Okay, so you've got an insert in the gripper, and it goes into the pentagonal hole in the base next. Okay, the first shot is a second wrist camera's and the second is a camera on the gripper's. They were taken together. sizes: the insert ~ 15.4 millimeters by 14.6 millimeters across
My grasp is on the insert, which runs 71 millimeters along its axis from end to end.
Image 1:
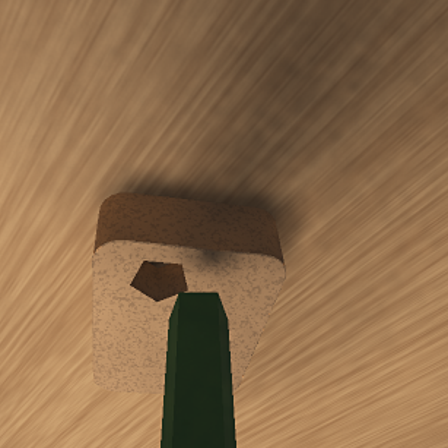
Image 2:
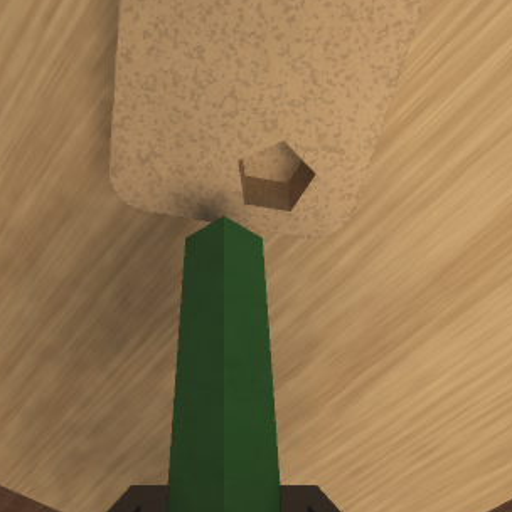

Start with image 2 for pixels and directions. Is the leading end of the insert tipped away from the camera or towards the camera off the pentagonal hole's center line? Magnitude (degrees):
Towards, 8.0°

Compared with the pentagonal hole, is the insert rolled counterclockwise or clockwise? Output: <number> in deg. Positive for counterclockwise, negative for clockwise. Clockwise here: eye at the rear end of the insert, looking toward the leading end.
9.4

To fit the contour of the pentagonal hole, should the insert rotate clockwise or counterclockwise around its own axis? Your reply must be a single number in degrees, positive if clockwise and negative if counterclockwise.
9.4

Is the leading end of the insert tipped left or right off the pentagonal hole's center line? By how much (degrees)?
Left, 2.0°

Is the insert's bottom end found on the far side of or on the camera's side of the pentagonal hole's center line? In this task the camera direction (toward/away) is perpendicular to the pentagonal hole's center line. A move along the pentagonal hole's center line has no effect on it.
Far side

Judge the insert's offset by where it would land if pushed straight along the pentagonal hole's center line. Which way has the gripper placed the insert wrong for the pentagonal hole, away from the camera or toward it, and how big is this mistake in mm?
Away from the camera, 6 mm.
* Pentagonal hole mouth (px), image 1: (160, 281)
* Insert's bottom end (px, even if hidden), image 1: (198, 309)
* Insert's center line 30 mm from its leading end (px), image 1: (198, 402)
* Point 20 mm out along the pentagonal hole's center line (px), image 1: (159, 335)
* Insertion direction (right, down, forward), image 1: [-0.04, -0.79, 0.61]
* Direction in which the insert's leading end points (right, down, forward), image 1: [0.00, -0.70, 0.72]
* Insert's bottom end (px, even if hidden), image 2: (224, 244)
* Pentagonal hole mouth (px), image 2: (274, 179)
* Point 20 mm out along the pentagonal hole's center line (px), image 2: (277, 225)
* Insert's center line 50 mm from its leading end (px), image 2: (224, 470)
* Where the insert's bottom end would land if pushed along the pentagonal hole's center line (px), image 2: (226, 204)
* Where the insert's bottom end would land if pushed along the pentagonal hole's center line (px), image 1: (196, 263)
